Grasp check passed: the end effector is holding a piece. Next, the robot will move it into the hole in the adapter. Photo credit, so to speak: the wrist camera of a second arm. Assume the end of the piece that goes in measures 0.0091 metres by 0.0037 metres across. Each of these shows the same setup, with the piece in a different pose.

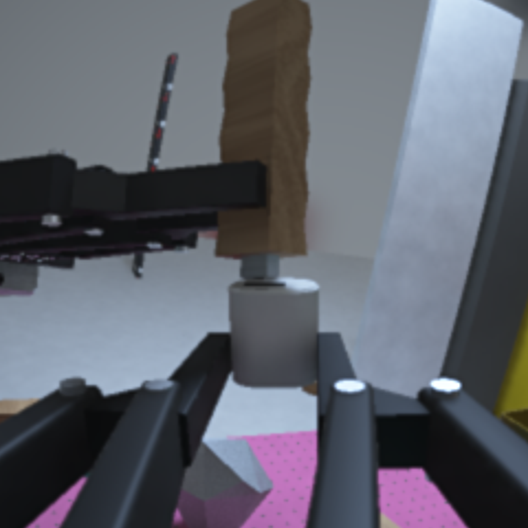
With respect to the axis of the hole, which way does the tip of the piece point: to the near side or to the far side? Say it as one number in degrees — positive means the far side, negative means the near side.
-15
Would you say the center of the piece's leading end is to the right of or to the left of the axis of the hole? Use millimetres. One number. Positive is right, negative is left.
-1.2
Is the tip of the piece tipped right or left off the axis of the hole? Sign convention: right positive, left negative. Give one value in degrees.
-2
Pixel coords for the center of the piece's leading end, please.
(259, 278)
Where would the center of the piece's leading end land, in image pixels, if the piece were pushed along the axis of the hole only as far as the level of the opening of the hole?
(259, 283)
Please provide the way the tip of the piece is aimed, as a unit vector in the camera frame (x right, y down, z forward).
[-0.02, 1.00, 0.00]

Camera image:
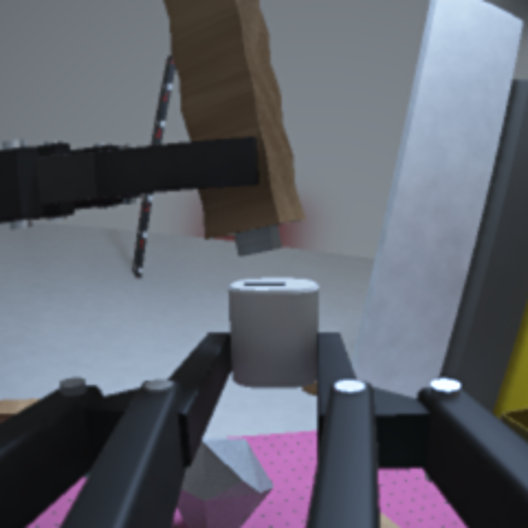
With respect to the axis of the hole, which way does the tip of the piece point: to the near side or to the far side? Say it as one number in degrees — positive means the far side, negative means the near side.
-7
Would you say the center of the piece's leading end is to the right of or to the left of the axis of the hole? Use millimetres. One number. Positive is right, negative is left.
-0.8
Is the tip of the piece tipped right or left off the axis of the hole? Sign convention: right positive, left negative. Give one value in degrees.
10
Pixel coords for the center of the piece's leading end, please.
(260, 252)
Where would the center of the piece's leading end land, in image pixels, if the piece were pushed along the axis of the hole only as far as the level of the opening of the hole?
(261, 288)
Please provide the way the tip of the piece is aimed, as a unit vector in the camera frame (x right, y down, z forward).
[0.19, 0.97, 0.16]

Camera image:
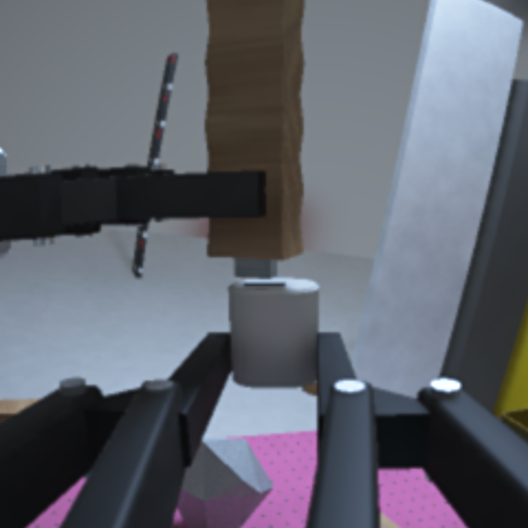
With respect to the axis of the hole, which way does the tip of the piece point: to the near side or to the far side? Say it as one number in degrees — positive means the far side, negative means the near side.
0
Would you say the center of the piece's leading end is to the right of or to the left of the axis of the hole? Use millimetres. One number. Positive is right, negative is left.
-2.0
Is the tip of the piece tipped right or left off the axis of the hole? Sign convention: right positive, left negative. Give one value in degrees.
0
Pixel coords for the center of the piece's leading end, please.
(255, 277)
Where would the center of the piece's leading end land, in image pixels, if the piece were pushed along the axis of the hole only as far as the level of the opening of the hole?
(255, 284)
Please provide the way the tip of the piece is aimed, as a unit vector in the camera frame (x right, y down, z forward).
[-0.01, 0.97, 0.26]

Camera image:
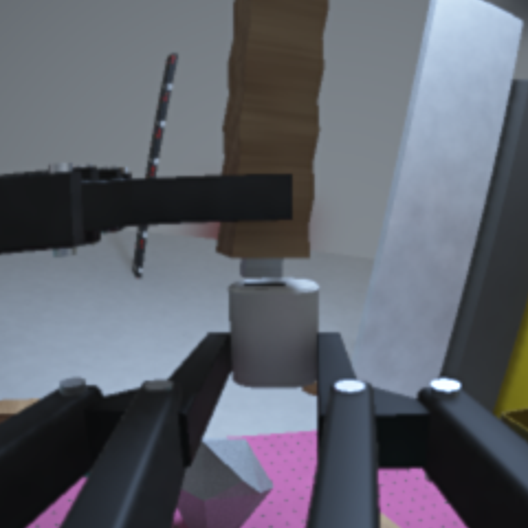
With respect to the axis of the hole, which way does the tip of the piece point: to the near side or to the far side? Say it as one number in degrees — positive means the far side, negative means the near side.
-1
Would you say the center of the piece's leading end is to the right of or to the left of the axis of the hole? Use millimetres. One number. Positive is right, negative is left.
-0.8
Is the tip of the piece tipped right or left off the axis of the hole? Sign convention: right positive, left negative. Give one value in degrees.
-4
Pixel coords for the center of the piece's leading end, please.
(260, 277)
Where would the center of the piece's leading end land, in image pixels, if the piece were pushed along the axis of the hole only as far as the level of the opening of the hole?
(261, 282)
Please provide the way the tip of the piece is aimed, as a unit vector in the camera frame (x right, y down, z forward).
[-0.07, 0.97, 0.23]

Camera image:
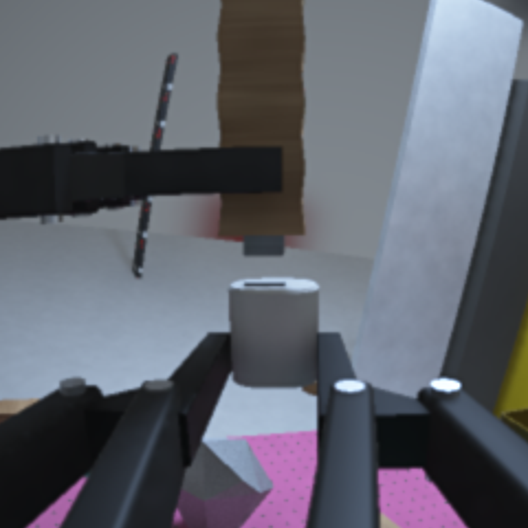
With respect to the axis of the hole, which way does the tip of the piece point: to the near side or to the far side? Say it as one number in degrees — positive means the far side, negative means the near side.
0
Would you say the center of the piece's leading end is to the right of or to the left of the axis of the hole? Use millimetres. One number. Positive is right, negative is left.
0.0
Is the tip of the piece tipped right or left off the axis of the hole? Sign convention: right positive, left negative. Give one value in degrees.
0
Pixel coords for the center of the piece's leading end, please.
(264, 255)
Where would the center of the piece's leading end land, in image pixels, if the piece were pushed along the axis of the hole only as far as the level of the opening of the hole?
(264, 284)
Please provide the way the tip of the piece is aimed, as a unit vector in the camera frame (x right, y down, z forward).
[0.00, 0.97, 0.26]
